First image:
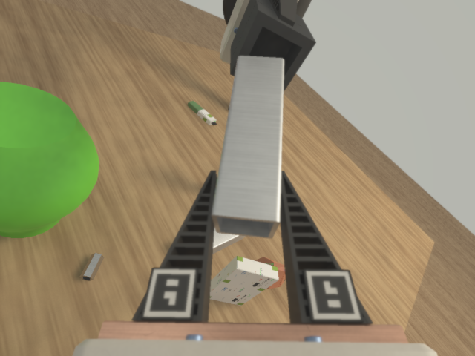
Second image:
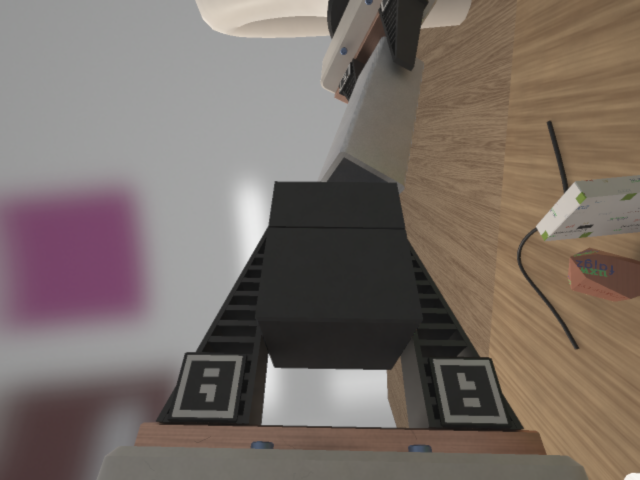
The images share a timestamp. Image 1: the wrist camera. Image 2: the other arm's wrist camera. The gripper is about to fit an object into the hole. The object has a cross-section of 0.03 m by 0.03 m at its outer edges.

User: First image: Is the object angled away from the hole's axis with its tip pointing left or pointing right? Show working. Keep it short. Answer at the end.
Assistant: Tip at x=259, y=76
50 mm back along its center line: x=253, y=134
If it were straight, that would be at x=265, y=120
The difference has a component of 14.9 px left
At about 1.76 px/mm, that's 14.9 / 1.76 = 8.5 mm
Its rear end leans asin(8.5 / 50) = 10° that way, so its tip points right
So: right
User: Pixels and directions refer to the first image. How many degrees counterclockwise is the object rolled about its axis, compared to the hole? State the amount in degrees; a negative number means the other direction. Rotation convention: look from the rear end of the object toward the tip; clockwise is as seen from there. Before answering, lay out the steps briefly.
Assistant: Across its tip, its midline runs from x=237, y=75 to x=281, y=78
Matched to the hole, that would run from x=239, y=67 to x=277, y=85
So it's rolled about 25° counterclockwise
So: +25
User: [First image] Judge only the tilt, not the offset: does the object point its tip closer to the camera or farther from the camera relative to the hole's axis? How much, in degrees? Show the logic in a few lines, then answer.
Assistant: Tip at x=259, y=76
50 mm back along its center line: x=253, y=134
If it were straight, that would be at x=265, y=120
The difference has a component of 12.8 px farther from the camera
At about 1.41 px/mm, that's 12.8 / 1.41 = 9.1 mm
Its rear end leans asin(9.1 / 50) = 10° that way, so its tip points closer to the camera
So: 10° closer
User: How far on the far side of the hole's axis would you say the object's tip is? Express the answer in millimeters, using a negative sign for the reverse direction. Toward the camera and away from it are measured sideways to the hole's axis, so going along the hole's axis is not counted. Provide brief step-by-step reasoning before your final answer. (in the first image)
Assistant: The first image: tip at x=259, y=76, hole at x=271, y=59
The second image: tip at x=355, y=191, hole at x=333, y=221
Let g be the gap along the axis, d the offset away from the first image's camera, and s the offset to the right in the first image
s ≈ -10.1 mm
In the first image it looks 8.0 mm out along the axis: 0.41 g + 0.91 d + 0.06 s = 8.0
In the second image it looks 12.7 mm out along the axis: 0.76 g - 0.44 d - 0.48 s = 12.7
Solving: g = 12.5 mm, d = 3.8 mm
So: +3.8
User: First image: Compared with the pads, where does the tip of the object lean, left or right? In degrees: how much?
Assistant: 6° right
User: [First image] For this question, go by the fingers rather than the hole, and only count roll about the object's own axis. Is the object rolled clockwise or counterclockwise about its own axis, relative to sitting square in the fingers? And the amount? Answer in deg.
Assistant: 1° counterclockwise
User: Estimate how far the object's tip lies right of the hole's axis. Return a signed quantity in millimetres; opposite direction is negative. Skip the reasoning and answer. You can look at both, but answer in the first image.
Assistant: -10.1
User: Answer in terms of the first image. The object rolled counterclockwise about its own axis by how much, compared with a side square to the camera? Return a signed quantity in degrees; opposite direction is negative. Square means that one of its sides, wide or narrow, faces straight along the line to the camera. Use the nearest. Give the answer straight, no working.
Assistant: +1
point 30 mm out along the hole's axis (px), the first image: x=275, y=80
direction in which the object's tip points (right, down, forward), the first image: [0.11, -0.88, 0.46]
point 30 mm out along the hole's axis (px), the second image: x=332, y=173
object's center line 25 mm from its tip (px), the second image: x=366, y=154
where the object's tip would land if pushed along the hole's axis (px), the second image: x=357, y=213
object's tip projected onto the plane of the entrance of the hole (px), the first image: x=258, y=68
